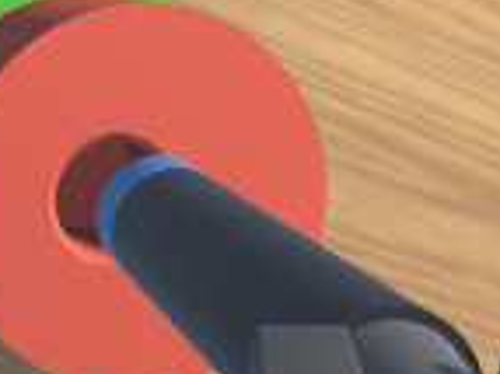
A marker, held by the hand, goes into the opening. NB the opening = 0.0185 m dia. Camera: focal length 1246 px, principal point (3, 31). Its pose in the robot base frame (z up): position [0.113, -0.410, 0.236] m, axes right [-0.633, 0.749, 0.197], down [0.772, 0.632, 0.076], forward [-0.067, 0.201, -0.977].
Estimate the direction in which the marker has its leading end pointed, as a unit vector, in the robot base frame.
[-0.03, 0.05, -1.00]
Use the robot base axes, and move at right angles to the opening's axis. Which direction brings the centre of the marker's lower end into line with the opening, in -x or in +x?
+x
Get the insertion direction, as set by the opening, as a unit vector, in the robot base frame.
[0.00, 0.00, -1.00]
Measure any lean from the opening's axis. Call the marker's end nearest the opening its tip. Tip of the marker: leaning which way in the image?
Right
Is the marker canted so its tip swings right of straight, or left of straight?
Right
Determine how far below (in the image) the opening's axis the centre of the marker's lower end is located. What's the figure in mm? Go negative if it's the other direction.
-2.0
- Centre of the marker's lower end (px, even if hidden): (154, 214)
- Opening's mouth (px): (114, 199)
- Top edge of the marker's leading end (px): (154, 161)
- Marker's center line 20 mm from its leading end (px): (196, 249)
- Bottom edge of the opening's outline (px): (114, 257)
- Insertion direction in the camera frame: [-0.20, -0.08, 0.98]
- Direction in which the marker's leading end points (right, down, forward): [-0.14, -0.07, 0.99]
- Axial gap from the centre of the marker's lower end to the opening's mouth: 19.3 mm
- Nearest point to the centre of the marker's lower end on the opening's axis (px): (153, 228)
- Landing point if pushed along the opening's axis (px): (115, 187)
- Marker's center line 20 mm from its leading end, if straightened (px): (204, 249)
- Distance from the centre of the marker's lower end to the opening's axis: 2.0 mm
